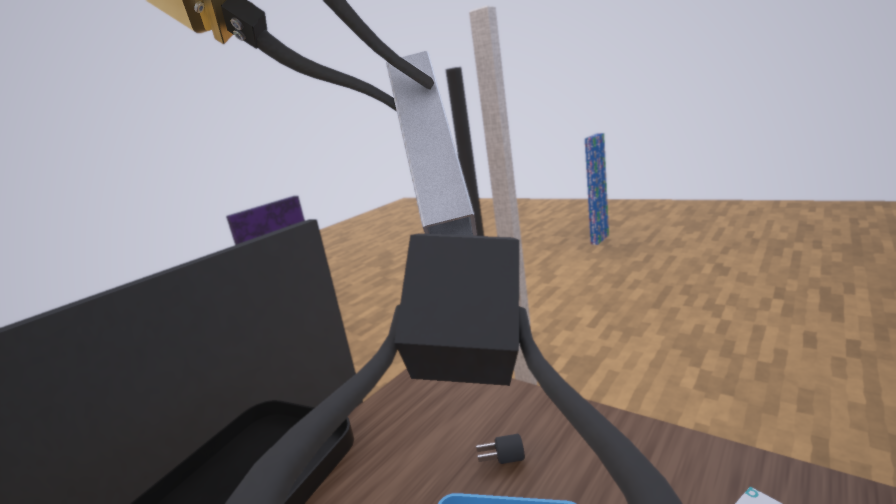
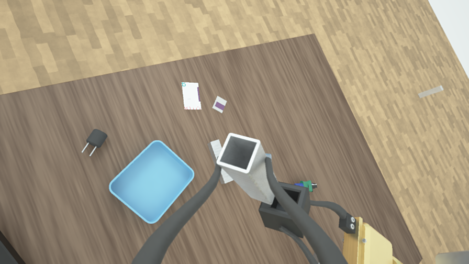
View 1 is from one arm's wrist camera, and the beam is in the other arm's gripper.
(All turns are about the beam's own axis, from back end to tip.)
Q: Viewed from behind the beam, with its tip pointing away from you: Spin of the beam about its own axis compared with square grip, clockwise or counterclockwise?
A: clockwise
